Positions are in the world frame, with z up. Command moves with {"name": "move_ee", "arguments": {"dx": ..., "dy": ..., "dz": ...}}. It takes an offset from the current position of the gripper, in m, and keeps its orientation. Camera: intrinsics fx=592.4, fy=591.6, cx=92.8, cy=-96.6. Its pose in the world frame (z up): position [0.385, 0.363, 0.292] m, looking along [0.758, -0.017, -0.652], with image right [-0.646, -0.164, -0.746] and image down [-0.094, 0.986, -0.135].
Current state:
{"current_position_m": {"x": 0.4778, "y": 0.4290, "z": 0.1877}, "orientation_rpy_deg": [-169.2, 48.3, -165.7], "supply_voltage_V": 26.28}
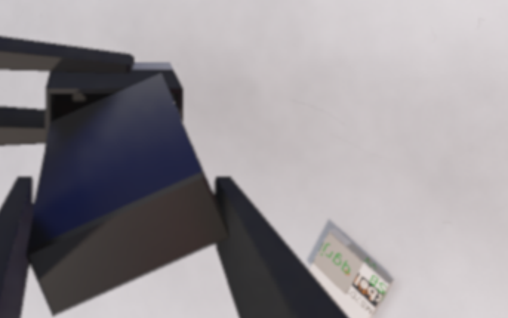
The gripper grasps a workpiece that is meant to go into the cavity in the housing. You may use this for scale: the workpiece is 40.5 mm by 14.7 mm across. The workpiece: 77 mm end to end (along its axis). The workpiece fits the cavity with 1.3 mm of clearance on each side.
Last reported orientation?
[-169.2, 48.3, -165.7]
